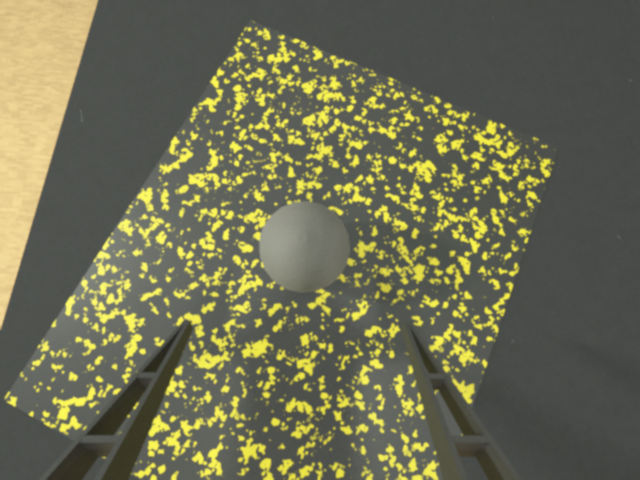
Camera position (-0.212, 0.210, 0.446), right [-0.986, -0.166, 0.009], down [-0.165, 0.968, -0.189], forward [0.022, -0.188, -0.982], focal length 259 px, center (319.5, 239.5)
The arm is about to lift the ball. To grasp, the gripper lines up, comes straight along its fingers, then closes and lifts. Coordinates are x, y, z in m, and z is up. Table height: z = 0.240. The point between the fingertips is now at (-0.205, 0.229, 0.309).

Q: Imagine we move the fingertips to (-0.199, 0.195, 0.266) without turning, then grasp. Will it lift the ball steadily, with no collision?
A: Yes.

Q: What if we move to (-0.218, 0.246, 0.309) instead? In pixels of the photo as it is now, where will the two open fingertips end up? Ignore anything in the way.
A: (207, 364) and (424, 365)

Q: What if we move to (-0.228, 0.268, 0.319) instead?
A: (208, 428) and (451, 428)

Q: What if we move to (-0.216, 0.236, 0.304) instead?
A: (213, 341) and (417, 342)

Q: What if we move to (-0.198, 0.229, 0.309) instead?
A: (178, 322) and (388, 323)

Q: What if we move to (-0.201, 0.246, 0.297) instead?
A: (187, 352) and (384, 352)

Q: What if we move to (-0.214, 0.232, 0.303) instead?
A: (212, 333) and (414, 333)
